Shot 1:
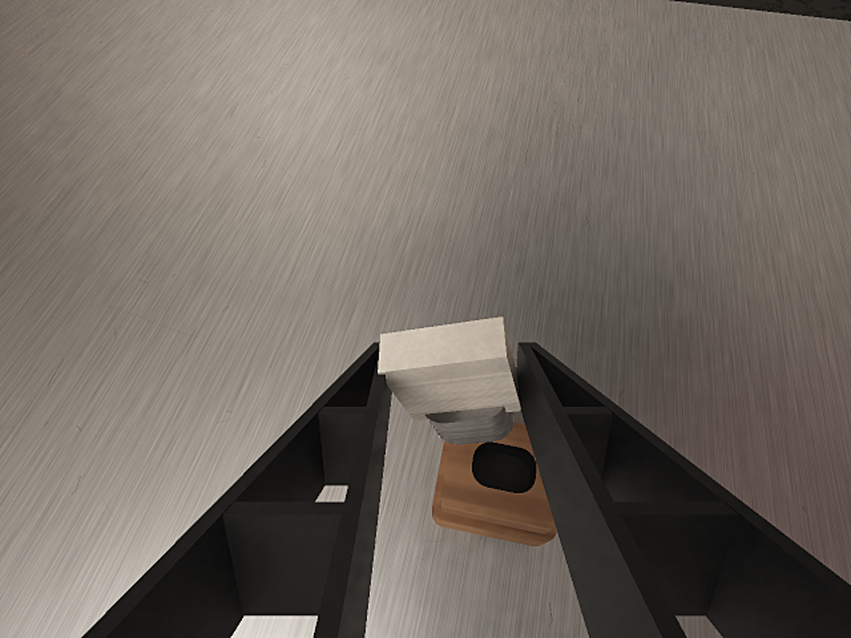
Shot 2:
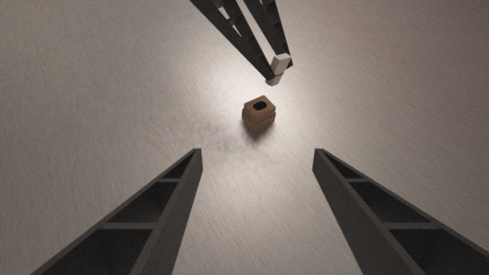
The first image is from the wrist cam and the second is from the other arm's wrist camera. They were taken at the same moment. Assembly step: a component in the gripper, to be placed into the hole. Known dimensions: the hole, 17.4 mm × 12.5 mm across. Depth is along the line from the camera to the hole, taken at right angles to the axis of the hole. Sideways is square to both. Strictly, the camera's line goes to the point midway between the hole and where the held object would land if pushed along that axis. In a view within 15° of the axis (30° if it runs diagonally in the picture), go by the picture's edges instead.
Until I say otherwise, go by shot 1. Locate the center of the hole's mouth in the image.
(504, 467)
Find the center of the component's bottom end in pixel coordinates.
(475, 417)
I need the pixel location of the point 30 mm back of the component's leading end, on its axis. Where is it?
(442, 349)
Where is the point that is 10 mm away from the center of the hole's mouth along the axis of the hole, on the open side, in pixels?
(509, 457)
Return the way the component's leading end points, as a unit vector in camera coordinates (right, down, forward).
[0.27, 0.55, 0.79]
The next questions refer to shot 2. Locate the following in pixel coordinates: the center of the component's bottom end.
(271, 82)
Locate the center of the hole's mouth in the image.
(259, 105)
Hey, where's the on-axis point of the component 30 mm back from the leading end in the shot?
(282, 57)
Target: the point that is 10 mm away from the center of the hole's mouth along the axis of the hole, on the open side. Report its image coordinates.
(260, 99)
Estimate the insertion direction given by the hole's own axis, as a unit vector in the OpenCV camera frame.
[-0.05, 0.58, 0.81]
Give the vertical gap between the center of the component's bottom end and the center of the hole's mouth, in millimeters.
32.1 mm
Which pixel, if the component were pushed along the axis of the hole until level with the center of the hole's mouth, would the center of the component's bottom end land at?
(267, 102)
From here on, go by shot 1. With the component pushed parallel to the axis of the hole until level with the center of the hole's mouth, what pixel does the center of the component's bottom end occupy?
(465, 455)
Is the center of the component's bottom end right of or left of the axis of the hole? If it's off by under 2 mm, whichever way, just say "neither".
Left
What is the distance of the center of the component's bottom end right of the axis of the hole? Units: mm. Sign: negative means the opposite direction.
-10.9
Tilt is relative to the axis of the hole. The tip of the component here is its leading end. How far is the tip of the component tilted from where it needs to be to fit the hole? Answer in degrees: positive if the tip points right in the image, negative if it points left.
+16°
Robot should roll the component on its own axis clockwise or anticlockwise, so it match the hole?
clockwise
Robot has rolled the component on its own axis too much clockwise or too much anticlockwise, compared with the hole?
anticlockwise
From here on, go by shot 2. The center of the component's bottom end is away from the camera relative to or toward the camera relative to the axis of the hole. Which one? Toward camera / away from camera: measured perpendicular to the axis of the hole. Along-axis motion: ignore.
Away
